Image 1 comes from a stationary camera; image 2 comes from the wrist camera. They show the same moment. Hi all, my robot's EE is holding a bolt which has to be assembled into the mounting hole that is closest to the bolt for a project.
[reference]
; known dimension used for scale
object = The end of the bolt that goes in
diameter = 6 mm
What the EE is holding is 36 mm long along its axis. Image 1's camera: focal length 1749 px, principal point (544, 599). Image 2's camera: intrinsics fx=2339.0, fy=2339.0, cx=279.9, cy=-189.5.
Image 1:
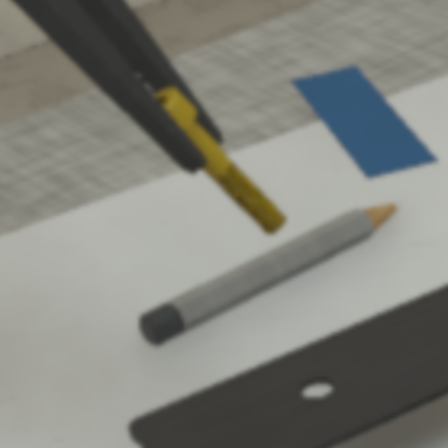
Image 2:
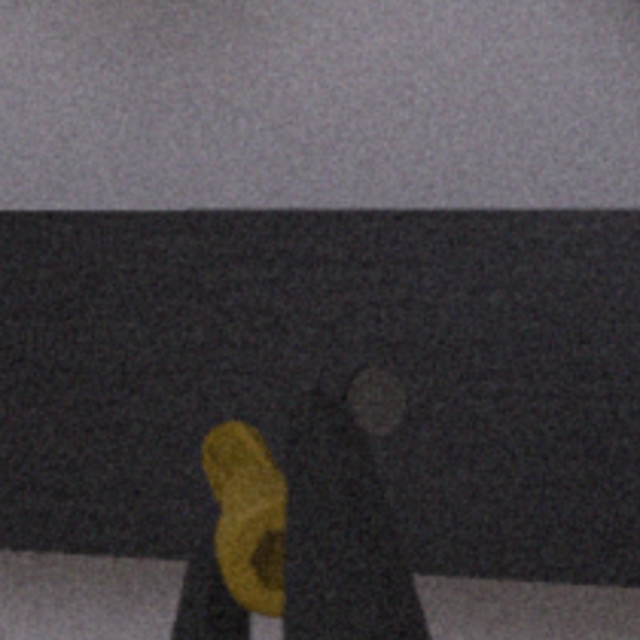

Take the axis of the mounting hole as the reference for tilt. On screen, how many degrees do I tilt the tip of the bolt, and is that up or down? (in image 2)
13°, down

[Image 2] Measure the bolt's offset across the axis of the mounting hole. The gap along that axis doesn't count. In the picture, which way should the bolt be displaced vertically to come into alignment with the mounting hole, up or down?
Up

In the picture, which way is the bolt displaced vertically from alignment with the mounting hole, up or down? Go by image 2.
Down

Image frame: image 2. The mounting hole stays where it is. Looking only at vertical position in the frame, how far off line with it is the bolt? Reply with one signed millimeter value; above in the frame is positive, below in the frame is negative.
-3.3 mm

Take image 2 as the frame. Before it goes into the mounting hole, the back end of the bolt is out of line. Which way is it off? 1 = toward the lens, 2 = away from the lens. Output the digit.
1
